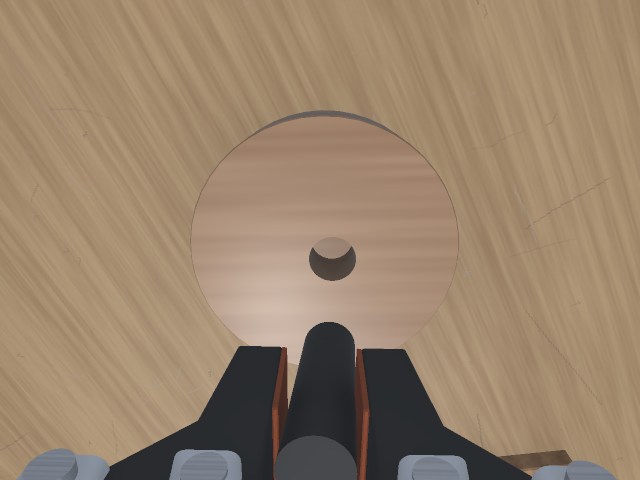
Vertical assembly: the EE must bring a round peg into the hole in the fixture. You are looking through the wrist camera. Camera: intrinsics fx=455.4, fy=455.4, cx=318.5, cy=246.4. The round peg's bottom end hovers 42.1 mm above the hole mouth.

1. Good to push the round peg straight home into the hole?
No. Tilt the round peg's rear end 3 degrees to the right and 8 degrees away from the viewer, pivoting on its tip. Move the round peg 1.2 mm to the right and 3.0 mm toward the viewer. Then push it straight in.
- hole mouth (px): (332, 259)
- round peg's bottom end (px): (329, 345)
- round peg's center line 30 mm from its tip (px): (319, 432)
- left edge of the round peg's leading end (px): (304, 345)
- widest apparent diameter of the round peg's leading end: 51 px
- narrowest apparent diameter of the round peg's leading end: 47 px
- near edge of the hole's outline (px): (332, 237)
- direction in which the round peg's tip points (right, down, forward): [0.07, -0.21, 0.98]
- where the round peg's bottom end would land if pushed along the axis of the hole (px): (328, 268)
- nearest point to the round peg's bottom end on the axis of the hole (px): (334, 333)
